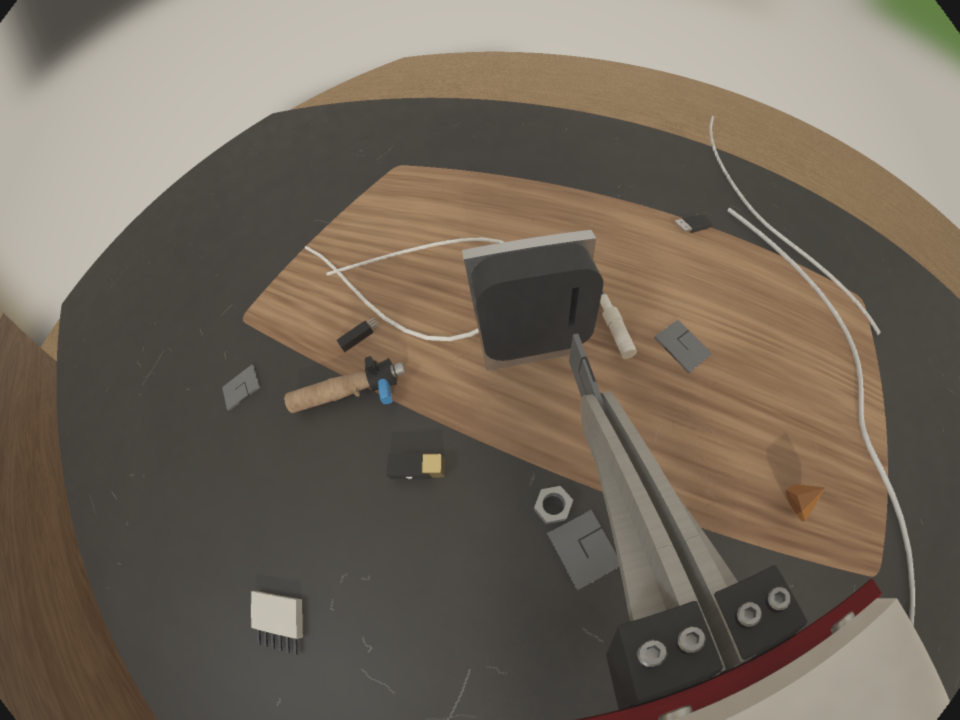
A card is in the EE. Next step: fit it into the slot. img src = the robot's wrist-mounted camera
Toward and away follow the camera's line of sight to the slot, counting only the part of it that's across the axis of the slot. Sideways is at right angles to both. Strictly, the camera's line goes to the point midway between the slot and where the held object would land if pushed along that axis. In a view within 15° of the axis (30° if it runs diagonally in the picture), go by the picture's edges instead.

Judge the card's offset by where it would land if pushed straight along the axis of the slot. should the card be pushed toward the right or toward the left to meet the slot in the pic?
toward the right
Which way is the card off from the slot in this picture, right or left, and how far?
Left, 6 mm
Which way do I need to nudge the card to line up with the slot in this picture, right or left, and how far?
Right, 6 mm
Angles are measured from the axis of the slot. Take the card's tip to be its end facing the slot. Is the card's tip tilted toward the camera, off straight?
Yes.
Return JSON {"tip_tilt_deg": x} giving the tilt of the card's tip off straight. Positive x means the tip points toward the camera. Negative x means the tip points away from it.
{"tip_tilt_deg": 8}
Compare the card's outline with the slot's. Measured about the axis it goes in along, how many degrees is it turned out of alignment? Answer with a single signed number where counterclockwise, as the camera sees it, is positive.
+3 degrees
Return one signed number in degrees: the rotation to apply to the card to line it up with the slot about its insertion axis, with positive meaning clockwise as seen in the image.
3
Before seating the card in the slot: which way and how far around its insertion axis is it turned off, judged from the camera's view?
counterclockwise 3°
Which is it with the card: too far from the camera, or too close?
Too far from the camera, 4 mm.
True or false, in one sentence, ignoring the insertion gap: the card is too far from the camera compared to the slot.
True, it is too far from the camera.
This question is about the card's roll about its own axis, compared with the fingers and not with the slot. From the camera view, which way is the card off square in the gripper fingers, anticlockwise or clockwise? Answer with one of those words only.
anticlockwise
